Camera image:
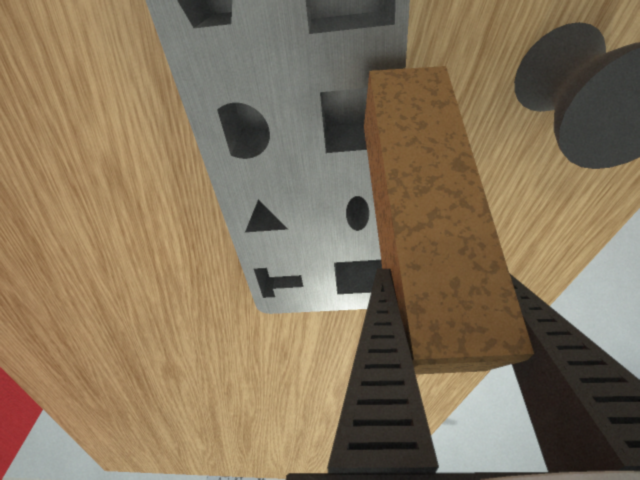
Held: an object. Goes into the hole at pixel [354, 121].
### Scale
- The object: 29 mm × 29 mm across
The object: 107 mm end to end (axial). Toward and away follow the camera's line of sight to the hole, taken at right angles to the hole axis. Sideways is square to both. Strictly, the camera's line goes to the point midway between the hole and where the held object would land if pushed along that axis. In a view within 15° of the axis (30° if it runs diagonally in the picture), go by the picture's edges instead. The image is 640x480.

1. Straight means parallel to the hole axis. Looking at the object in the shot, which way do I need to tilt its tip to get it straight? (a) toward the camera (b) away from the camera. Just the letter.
b
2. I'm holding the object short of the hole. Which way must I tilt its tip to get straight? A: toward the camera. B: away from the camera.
B
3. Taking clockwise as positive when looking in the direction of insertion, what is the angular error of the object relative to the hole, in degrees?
2.9°
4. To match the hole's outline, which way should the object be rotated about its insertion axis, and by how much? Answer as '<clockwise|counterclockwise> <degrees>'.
counterclockwise 2.9
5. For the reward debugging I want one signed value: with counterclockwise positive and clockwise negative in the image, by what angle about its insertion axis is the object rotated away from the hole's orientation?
-2.9°
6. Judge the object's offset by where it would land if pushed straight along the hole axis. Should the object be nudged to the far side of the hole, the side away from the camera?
Yes
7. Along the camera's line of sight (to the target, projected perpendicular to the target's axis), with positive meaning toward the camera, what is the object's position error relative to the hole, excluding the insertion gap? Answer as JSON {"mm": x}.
{"mm": 6}
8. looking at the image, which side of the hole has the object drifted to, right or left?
right
